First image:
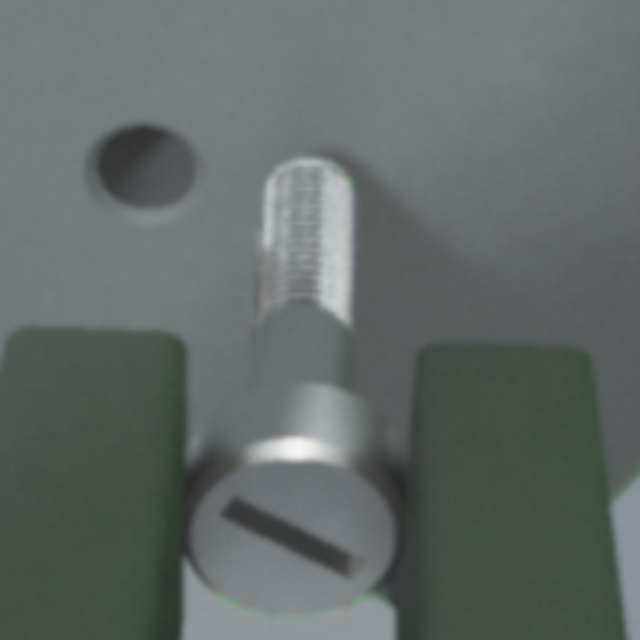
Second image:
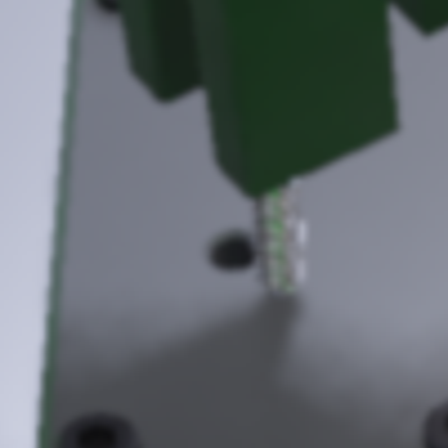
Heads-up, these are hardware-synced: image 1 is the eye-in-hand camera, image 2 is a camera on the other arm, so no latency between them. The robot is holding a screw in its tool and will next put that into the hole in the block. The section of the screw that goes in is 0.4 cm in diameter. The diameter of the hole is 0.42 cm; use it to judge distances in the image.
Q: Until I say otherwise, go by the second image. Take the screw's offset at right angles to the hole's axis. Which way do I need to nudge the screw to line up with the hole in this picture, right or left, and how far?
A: Left, 3.6 mm

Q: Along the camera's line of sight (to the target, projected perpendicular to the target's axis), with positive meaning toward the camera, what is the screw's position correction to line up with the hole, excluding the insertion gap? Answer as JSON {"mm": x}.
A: {"mm": -6.1}

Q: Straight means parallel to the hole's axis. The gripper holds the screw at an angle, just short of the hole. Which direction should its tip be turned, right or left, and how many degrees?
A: Right, 2 degrees

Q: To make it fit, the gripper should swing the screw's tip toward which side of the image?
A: Right

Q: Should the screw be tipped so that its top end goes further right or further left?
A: left
